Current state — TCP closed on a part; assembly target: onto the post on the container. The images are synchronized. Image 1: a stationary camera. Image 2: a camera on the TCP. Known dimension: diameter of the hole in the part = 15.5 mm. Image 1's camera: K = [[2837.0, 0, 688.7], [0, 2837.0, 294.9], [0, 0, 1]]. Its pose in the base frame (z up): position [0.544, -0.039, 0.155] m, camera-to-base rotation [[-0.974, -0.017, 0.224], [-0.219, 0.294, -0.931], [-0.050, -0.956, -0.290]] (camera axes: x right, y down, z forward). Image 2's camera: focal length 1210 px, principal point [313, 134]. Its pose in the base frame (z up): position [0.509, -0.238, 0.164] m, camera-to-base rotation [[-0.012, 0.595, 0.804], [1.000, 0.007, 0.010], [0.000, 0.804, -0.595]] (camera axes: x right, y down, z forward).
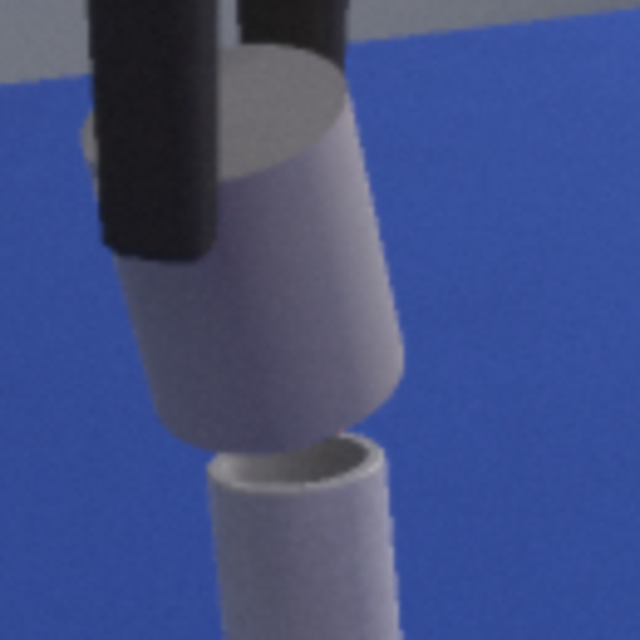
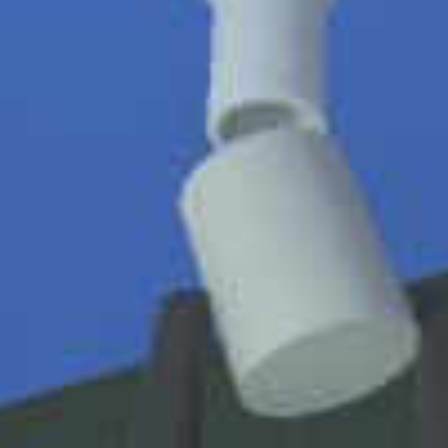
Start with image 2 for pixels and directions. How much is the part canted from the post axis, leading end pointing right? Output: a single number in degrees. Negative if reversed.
-18.1
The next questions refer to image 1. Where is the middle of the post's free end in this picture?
[295, 459]
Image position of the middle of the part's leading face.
[280, 379]
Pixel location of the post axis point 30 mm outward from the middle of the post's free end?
[260, 98]
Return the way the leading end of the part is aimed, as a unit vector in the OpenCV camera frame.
[0.11, 0.82, 0.57]
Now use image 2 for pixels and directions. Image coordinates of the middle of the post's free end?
[267, 132]
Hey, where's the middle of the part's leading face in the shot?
[263, 181]
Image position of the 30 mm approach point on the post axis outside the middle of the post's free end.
[260, 359]
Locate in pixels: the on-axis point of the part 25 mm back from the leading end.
[331, 366]
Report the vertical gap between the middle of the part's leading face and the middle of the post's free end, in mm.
6.7 mm
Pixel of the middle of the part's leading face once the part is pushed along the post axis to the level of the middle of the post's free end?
[264, 135]
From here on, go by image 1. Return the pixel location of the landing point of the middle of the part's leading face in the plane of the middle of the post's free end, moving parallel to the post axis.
[287, 458]
